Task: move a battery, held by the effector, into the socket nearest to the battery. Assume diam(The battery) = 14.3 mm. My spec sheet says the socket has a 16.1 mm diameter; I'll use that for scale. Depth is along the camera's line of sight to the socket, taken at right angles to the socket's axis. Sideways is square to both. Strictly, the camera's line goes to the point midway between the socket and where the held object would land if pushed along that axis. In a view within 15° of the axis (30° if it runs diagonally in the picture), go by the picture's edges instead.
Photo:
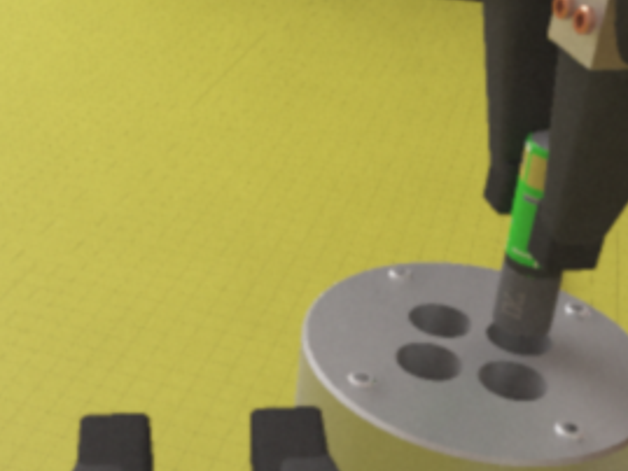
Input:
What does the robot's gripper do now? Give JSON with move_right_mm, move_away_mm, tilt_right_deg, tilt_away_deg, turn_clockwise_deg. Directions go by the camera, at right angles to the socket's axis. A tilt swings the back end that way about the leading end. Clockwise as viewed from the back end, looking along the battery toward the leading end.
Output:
{"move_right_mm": 0.2, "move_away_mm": 0.1, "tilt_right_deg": 0, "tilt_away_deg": 0, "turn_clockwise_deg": 0}
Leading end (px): (521, 322)
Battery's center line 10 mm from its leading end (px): (528, 288)
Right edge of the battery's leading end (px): (550, 329)
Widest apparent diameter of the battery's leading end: 60 px
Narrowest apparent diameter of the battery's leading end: 29 px
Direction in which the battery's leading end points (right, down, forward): [-0.01, 0.89, 0.45]
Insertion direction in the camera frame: [-0.01, 0.89, 0.45]
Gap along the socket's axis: 4.7 mm
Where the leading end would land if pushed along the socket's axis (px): (517, 337)
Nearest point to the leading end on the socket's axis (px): (522, 322)
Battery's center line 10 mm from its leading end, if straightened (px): (528, 288)
